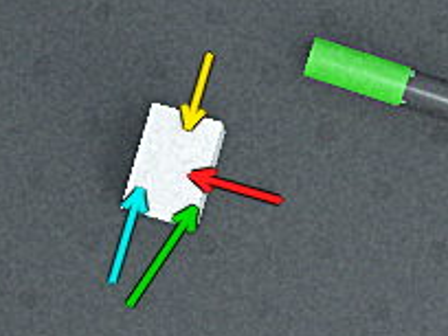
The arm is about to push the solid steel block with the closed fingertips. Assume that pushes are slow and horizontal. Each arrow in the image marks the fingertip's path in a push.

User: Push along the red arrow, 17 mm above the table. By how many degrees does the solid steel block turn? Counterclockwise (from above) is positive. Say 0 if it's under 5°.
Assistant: 0
